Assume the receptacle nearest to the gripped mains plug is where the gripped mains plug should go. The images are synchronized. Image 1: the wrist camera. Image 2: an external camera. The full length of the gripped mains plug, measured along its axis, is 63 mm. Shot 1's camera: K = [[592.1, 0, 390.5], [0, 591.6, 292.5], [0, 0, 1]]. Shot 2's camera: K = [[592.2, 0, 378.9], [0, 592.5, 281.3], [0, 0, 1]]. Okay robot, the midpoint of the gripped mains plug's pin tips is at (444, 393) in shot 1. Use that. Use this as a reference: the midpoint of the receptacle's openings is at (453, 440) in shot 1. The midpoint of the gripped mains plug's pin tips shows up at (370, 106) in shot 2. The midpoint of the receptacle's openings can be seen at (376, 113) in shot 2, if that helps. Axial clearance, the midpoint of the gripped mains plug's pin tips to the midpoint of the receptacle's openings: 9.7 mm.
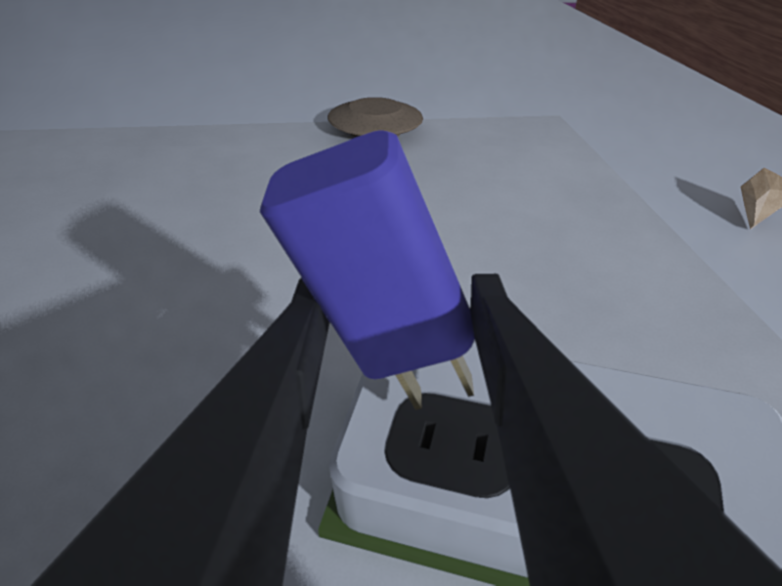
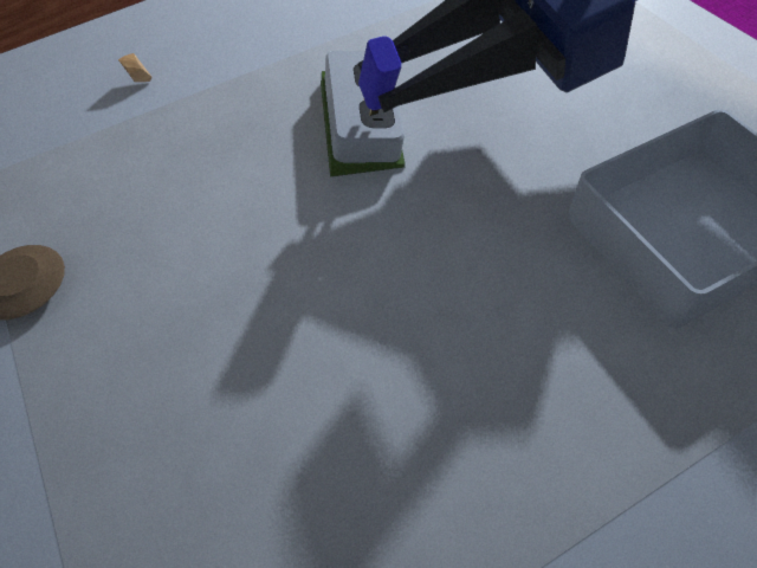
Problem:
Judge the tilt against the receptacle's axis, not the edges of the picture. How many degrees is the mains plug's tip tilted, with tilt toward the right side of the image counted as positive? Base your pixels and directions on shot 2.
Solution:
-4°
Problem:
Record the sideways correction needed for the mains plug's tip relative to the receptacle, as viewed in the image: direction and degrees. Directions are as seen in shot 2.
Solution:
Right, 4°
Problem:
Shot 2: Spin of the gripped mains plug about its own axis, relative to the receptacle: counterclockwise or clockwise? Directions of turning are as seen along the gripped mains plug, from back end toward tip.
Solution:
counterclockwise
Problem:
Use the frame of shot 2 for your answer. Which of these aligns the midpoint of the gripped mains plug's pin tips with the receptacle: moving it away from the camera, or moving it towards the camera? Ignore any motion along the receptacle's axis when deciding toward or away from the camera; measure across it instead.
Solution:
away
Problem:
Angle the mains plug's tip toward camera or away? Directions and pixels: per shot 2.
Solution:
toward
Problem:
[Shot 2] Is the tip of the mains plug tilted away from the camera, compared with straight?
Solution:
Yes
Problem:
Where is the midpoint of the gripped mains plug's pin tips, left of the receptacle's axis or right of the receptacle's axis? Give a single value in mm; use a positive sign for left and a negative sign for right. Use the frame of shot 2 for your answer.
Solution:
5.1
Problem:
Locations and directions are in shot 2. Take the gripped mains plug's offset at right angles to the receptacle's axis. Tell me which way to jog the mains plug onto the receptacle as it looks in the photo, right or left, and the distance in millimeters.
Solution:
Right, 5.1 millimeters
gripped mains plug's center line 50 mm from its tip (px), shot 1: (357, 227)
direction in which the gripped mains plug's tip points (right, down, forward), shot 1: [0.37, 0.71, 0.60]
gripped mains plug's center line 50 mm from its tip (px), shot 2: (381, 66)
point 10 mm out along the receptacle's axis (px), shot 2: (378, 102)
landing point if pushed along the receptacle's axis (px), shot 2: (369, 117)
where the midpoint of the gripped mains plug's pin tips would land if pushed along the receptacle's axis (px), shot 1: (442, 416)
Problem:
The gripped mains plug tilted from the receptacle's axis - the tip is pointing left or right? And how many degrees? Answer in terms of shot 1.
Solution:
right, 21 degrees
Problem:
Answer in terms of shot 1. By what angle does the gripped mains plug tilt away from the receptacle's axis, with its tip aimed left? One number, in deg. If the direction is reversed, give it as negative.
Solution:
-21
